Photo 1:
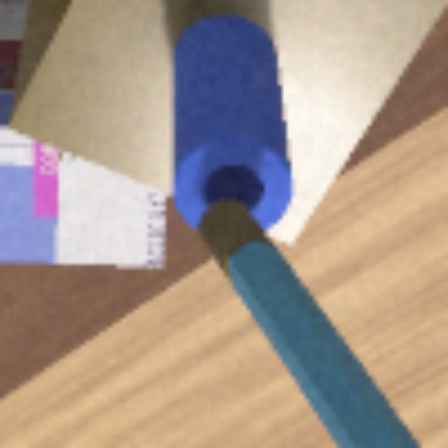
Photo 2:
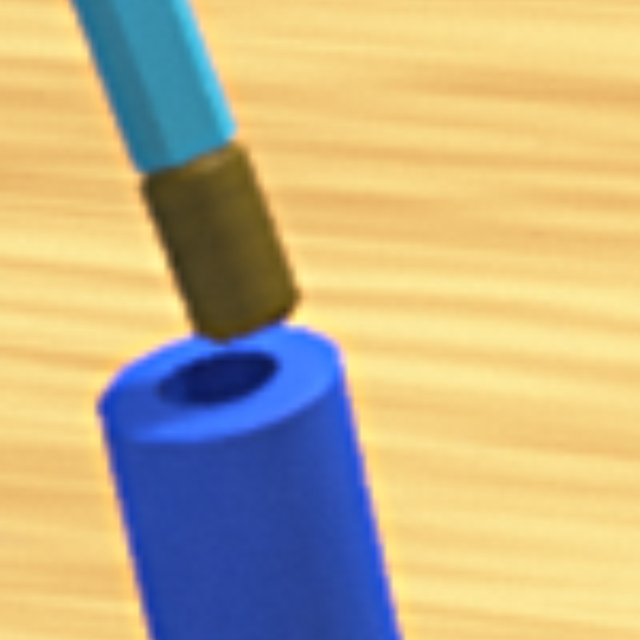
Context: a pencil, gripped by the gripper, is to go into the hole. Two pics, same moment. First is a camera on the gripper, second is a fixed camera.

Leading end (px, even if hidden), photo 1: (222, 220)
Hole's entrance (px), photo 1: (233, 191)
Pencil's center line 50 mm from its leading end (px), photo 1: (365, 428)
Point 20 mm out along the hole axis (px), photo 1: (238, 275)
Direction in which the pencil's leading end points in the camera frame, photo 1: [-0.30, -0.59, 0.75]
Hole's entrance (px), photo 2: (218, 378)
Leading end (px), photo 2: (253, 329)
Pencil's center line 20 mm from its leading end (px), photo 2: (148, 50)
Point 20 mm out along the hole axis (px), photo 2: (158, 108)
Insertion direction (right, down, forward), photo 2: [0.12, 0.93, 0.34]
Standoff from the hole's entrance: 3.3 mm
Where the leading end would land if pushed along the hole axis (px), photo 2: (262, 373)
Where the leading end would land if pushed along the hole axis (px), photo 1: (221, 207)
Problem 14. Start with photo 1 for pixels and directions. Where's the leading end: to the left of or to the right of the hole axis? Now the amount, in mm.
Left, 1.7 mm
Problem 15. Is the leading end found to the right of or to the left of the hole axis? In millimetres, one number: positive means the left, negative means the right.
1.7
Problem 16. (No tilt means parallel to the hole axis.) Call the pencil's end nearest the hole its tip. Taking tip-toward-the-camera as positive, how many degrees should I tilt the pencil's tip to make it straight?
3 degrees
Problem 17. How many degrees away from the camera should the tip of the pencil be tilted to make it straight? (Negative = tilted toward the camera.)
-3°
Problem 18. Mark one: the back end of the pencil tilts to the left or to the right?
right
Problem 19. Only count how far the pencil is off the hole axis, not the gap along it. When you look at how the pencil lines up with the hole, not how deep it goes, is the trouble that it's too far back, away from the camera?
Yes
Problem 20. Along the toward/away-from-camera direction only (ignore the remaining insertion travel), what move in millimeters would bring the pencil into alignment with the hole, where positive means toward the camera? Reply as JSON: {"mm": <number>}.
{"mm": 2.5}
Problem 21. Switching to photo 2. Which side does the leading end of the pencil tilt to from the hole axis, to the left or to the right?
Right
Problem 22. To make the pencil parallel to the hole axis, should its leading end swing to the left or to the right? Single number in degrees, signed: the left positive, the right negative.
8
